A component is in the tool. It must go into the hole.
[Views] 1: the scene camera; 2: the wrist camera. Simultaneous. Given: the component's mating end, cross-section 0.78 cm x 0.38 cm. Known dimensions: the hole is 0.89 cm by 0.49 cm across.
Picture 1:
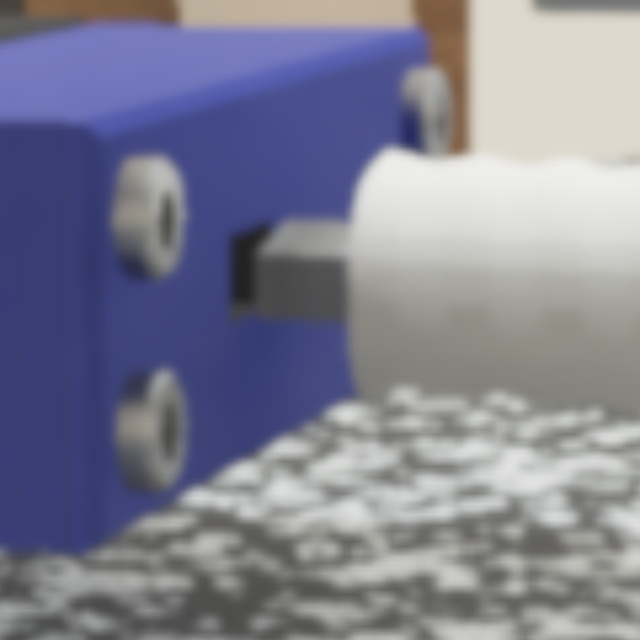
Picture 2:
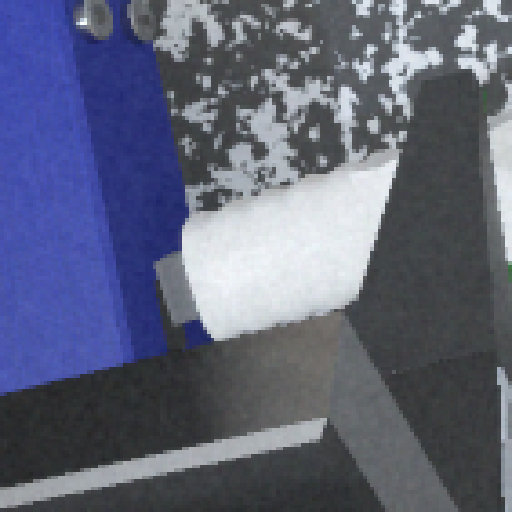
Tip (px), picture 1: (271,268)
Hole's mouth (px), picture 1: (251,270)
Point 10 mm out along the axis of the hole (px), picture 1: (426,274)
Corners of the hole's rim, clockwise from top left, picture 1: (229,236), (273,218), (273,303), (230,324)
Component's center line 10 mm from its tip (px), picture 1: (446,277)
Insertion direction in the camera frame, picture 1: [-0.96, -0.01, 0.29]
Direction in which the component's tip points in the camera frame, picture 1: [-0.97, -0.03, 0.25]
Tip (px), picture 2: (169,289)
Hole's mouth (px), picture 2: (170,313)
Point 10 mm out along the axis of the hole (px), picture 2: (243,295)
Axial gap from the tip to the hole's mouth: 0.4 mm
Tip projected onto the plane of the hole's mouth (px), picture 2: (167,290)
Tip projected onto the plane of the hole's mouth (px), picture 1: (265,268)
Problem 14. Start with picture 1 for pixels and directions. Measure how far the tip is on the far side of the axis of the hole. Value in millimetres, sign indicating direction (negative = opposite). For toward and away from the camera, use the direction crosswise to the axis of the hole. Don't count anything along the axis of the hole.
2.8
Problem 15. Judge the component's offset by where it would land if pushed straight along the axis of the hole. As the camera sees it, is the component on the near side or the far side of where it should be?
the far side
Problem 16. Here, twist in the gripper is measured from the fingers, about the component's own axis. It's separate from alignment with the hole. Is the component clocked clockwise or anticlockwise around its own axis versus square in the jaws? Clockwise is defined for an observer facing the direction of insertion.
Clockwise
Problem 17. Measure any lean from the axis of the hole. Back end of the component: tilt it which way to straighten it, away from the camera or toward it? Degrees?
Toward the camera, 3°
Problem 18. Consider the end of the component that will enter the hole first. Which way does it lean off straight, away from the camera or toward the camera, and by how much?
Toward the camera, 3°
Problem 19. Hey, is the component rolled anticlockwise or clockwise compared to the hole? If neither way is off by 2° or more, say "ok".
Anticlockwise
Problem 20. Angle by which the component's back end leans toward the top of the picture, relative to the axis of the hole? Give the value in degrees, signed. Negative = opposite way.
-1
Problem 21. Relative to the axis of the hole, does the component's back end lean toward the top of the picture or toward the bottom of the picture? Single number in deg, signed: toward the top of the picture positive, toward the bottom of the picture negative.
-1
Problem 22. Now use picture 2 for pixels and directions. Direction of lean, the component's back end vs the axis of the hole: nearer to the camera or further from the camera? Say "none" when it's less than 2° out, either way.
none
